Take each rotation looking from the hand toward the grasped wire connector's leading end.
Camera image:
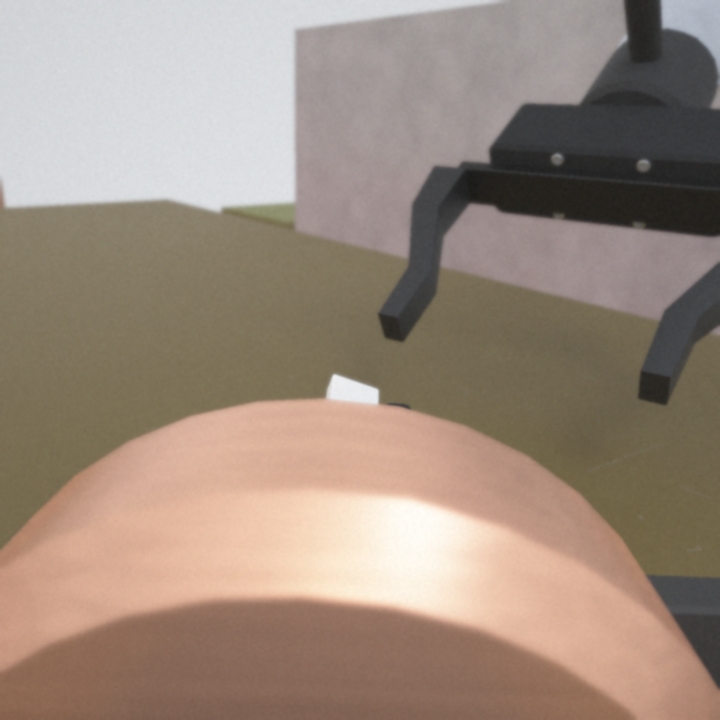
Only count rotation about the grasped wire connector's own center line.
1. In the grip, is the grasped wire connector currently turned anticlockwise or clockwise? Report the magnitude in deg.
clockwise, 19°
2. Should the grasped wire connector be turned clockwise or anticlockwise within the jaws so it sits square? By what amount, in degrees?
anticlockwise, 19°
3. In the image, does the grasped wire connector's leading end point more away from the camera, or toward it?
away
